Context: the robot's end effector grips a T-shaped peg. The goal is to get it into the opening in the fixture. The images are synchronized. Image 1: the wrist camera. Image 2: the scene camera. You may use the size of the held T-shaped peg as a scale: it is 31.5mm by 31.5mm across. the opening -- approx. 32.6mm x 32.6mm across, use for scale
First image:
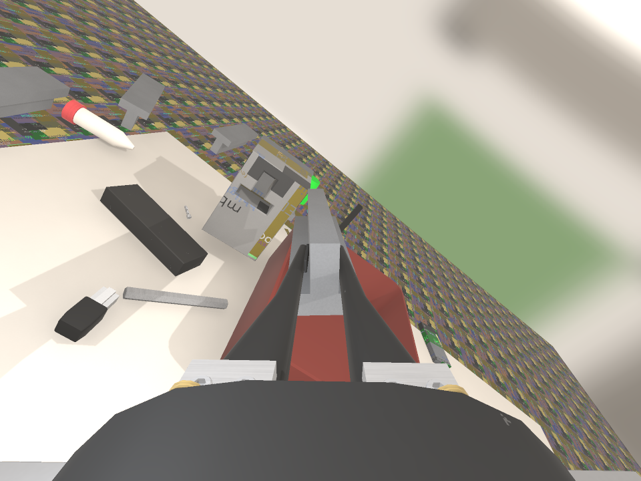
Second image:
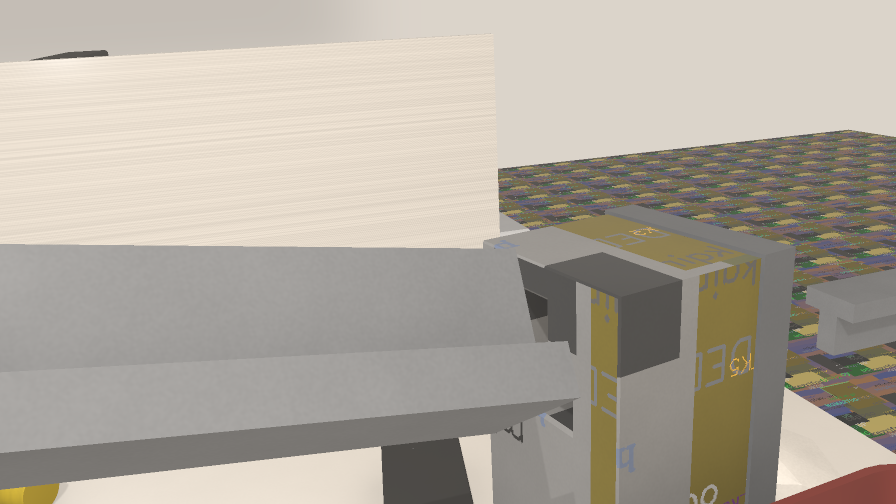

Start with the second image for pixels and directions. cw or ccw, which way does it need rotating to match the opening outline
cw
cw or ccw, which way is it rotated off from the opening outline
ccw
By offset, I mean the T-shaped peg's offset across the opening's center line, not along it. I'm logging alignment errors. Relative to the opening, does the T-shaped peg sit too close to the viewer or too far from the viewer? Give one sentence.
It sits too close to the viewer.
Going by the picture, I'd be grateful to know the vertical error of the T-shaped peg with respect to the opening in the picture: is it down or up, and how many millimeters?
Up, 4 mm
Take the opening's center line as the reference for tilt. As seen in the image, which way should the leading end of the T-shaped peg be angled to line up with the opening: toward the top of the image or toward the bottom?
top
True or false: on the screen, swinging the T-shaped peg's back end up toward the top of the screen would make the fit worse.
True
